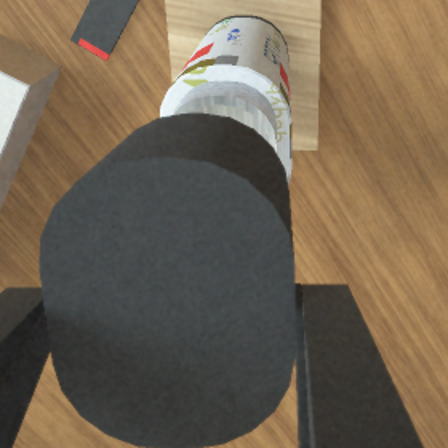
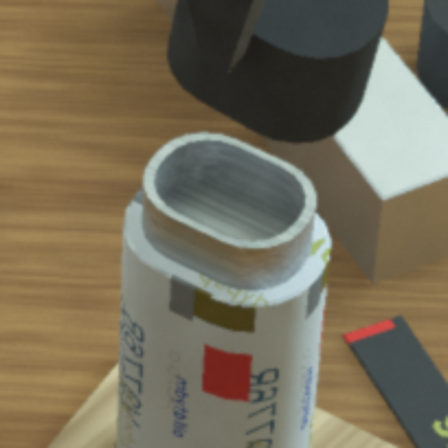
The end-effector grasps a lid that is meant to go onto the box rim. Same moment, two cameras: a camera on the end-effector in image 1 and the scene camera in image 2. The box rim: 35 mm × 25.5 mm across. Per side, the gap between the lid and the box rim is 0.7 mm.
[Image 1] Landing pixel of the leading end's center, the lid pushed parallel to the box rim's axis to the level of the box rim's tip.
[223, 143]
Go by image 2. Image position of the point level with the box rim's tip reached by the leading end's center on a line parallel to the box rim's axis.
[254, 204]
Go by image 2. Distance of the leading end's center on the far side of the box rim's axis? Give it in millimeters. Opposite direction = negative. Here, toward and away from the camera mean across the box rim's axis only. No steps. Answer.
-3.5
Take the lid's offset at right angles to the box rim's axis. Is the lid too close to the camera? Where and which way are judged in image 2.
Yes.
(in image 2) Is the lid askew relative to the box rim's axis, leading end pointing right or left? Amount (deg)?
left, 6 deg
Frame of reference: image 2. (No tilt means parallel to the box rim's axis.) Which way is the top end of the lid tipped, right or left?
It's tipped right.
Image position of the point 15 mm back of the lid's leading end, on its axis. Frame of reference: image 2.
[278, 20]
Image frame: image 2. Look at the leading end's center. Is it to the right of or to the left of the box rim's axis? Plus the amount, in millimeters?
right, 5.2 mm
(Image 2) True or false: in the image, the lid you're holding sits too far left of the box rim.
False
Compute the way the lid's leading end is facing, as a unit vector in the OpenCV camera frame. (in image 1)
[-0.03, -0.27, 0.96]
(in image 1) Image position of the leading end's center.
[200, 229]
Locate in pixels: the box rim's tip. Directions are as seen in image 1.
[221, 168]
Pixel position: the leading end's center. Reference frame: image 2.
[265, 71]
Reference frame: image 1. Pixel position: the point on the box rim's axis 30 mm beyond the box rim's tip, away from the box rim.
[204, 238]
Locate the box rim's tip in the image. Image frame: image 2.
[229, 189]
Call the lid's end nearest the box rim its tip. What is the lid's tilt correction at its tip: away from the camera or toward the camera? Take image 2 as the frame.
The tip needs 4° toward the camera.
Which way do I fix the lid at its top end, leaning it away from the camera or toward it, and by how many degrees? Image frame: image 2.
Away from the camera, 4°
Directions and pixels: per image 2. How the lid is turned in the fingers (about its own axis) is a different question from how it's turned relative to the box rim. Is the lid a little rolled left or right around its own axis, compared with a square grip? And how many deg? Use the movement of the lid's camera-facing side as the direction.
0 deg
